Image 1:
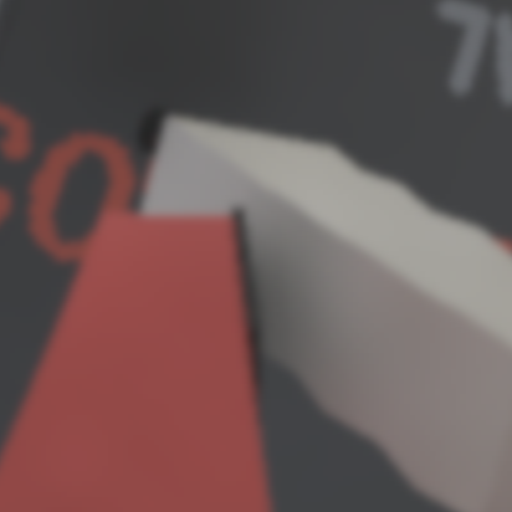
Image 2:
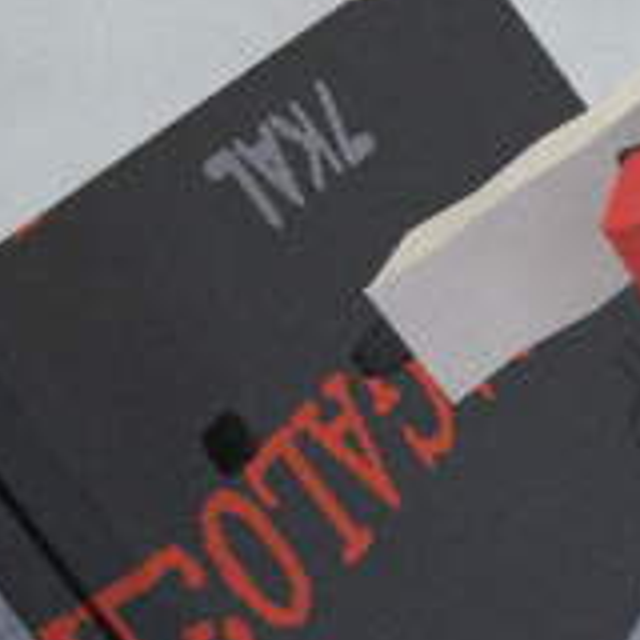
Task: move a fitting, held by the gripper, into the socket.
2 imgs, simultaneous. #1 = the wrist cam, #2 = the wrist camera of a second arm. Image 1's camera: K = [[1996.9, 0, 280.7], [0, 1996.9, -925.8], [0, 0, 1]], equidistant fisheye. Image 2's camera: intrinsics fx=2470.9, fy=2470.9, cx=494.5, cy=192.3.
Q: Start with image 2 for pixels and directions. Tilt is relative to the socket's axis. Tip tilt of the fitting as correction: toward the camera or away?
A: As correction, the tip should be tilted 11° away from the camera.
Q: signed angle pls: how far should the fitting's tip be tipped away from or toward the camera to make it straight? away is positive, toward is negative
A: +11°
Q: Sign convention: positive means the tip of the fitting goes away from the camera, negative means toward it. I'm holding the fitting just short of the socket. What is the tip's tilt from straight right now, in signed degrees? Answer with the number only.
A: -11
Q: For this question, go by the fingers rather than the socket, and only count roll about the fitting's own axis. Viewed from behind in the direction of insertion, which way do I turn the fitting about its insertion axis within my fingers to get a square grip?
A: Anticlockwise
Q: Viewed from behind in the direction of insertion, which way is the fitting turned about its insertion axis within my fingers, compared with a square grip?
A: Clockwise
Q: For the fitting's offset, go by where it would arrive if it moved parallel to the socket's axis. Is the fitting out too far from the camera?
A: Yes
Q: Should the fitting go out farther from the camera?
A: No
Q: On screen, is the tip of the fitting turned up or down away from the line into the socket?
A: down
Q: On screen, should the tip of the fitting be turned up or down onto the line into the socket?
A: up
